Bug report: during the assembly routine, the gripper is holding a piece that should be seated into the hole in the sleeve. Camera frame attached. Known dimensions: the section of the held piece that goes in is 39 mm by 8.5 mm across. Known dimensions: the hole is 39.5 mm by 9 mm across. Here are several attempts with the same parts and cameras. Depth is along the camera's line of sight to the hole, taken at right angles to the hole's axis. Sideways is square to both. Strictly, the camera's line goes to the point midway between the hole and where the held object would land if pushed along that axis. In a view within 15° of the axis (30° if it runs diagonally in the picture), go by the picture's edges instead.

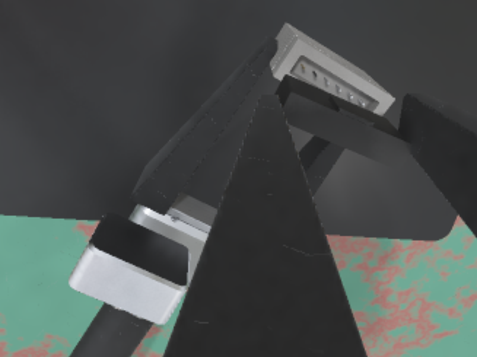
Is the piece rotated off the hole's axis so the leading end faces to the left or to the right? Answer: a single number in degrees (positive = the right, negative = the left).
0

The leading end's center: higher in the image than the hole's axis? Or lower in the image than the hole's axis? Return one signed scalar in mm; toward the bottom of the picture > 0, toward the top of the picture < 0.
-2

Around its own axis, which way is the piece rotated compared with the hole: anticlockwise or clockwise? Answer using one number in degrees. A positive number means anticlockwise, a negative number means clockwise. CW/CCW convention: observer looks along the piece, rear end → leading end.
7

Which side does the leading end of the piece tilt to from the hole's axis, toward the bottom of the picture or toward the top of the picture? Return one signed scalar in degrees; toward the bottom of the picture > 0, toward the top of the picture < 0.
0

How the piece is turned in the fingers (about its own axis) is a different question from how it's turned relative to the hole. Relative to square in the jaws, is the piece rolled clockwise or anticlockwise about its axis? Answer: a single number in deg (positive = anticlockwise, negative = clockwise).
-25

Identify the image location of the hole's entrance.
(335, 88)

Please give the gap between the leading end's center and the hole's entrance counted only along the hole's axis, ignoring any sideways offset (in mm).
27 mm

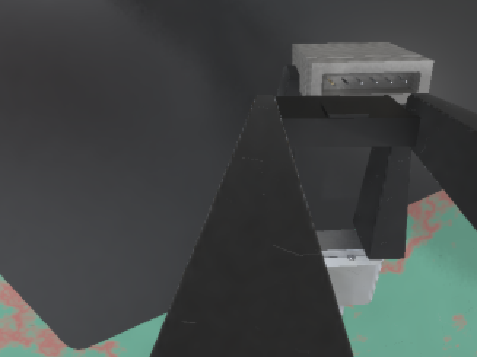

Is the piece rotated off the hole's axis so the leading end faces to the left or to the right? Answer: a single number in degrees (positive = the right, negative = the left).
2

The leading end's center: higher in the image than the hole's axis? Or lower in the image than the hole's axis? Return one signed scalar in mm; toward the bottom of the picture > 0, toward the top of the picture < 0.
1

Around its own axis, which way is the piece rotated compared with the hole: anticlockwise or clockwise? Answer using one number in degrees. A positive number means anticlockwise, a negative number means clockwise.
0

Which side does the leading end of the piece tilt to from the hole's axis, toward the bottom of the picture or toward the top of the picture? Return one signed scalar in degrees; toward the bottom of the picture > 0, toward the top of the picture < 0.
-2

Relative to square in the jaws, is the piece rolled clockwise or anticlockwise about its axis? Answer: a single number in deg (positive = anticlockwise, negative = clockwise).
0

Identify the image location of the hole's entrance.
(370, 83)

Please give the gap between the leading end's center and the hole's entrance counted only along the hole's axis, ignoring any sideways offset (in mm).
24 mm

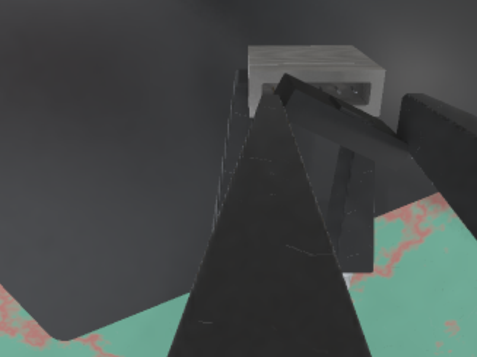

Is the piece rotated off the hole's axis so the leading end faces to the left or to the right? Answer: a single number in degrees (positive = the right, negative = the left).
-3

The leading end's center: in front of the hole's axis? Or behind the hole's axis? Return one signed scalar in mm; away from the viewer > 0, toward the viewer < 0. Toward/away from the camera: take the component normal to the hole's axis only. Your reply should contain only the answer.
2

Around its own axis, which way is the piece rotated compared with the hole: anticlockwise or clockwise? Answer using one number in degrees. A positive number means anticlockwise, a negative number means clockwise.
-28

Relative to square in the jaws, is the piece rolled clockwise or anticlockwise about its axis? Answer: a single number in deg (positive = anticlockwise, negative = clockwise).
-28

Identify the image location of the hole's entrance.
(315, 94)

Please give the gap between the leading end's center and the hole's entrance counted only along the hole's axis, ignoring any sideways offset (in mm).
11 mm

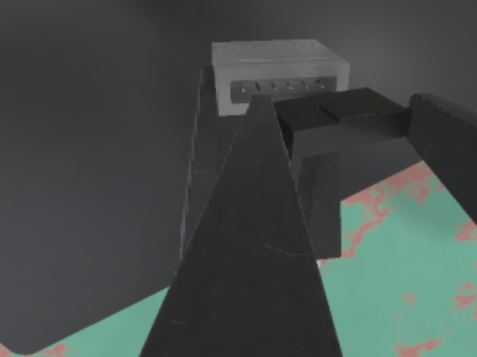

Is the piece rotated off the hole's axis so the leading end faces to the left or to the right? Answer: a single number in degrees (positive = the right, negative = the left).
-13

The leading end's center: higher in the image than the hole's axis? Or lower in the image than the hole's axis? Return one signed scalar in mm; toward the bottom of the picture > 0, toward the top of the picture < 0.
1

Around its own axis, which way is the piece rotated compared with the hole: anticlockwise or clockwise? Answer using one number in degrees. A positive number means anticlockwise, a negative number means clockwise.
0

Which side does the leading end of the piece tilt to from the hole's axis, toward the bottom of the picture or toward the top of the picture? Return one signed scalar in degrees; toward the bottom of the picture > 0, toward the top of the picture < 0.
-2

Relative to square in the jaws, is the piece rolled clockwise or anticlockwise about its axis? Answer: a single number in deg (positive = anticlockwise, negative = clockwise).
-1

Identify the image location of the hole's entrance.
(284, 90)

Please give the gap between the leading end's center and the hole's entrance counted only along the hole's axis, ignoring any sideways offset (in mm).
14 mm

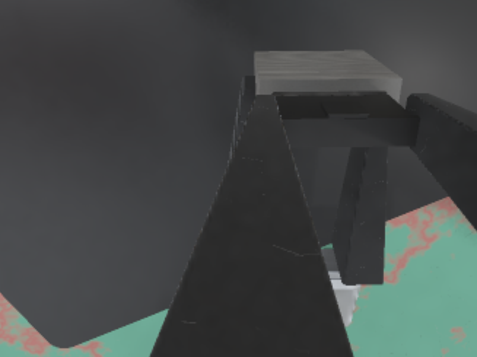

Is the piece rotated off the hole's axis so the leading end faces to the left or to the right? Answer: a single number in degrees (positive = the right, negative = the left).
0

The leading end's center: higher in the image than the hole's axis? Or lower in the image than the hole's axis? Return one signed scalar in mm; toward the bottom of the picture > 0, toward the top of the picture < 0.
0

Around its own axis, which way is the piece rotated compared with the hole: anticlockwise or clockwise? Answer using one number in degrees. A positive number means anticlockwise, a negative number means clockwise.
0

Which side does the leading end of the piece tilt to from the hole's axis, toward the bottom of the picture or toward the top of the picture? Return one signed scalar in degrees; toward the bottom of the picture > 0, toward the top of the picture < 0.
0

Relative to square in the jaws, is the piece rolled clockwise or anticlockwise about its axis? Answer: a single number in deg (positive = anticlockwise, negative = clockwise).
0

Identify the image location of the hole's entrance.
(328, 103)

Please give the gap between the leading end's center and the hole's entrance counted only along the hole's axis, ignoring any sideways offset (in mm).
3 mm

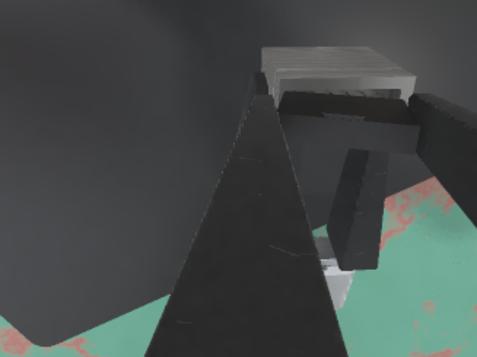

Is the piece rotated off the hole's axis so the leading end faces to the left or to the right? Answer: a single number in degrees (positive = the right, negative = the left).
19

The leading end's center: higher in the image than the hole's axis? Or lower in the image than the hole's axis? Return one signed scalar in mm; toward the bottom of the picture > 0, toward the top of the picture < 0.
-1

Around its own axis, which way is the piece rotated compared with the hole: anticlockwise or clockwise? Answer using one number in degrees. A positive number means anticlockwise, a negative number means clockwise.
1

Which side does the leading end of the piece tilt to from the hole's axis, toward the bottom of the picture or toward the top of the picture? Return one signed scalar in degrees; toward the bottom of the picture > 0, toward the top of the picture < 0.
0

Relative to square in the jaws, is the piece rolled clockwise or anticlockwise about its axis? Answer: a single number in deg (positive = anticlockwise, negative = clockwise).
0

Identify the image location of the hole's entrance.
(345, 101)

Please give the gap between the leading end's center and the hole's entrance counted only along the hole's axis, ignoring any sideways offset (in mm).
6 mm

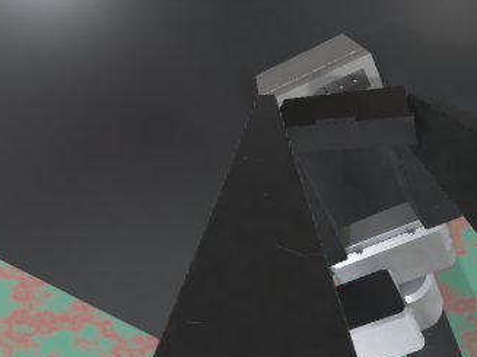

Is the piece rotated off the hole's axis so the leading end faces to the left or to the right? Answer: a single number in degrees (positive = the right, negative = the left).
16

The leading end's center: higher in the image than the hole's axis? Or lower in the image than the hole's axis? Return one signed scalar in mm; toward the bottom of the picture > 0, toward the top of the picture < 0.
-8

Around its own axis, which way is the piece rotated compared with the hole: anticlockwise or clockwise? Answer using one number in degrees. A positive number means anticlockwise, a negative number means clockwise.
-13

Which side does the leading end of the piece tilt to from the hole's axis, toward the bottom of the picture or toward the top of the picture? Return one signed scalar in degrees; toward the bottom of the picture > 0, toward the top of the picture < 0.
-8

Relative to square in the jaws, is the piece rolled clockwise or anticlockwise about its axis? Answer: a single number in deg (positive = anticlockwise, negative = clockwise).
15

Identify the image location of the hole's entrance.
(322, 98)

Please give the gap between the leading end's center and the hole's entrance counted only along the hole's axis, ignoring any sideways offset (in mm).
27 mm
